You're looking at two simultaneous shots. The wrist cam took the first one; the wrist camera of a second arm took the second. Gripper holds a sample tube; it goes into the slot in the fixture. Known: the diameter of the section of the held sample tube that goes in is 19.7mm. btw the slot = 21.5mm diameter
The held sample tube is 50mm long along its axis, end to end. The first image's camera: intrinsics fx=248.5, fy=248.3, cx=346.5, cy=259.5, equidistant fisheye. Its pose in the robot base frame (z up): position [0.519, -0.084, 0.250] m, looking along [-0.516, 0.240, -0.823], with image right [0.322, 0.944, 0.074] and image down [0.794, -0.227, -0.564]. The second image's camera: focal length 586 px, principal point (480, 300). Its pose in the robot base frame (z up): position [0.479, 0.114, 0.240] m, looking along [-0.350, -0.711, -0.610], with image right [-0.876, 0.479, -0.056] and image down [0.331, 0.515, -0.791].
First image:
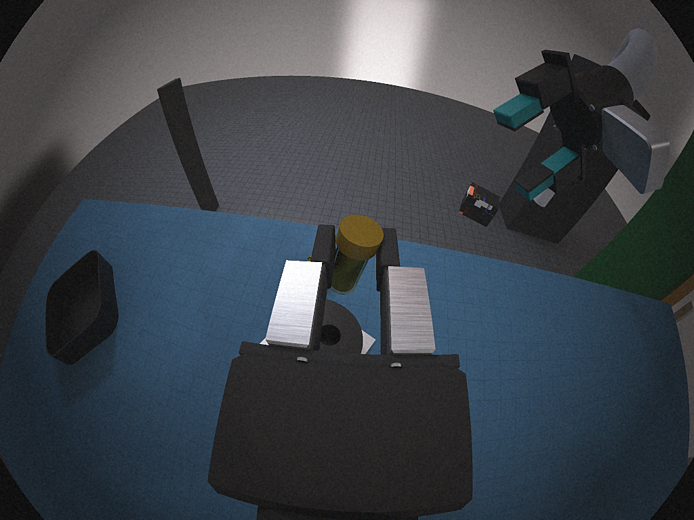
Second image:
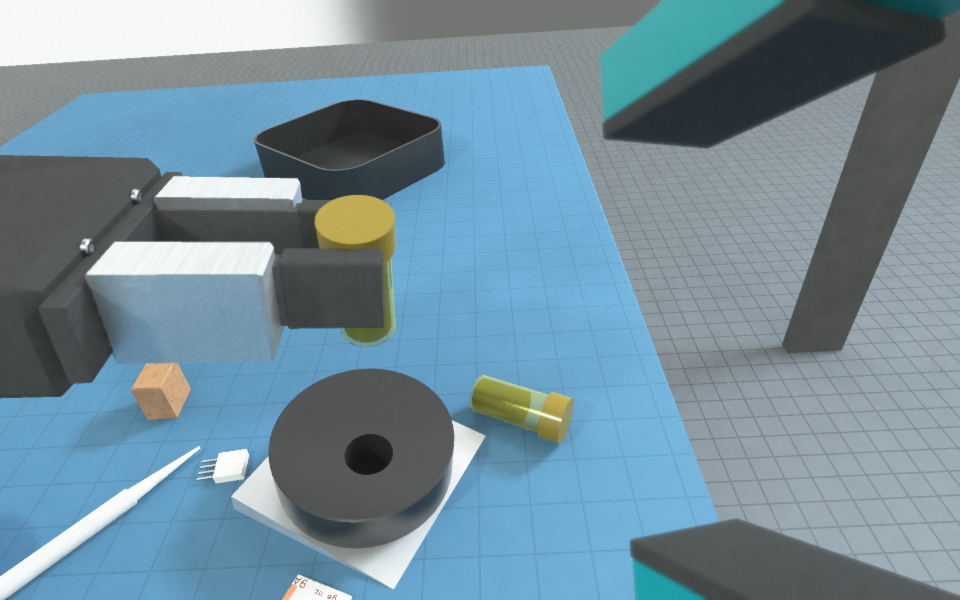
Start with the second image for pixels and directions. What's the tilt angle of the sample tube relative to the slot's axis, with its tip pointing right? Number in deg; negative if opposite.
+2
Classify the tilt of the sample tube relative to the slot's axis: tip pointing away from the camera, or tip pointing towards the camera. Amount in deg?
away, 4°
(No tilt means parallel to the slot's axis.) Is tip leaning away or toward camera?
away
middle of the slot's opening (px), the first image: (329, 334)
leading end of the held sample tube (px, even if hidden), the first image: (341, 282)
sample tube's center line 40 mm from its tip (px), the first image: (357, 242)
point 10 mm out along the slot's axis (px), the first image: (330, 330)
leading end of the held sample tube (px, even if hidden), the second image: (368, 327)
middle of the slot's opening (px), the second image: (368, 453)
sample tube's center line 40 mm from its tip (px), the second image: (358, 243)
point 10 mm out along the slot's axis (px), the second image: (367, 440)
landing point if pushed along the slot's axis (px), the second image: (377, 453)
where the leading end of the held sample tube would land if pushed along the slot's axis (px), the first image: (329, 331)
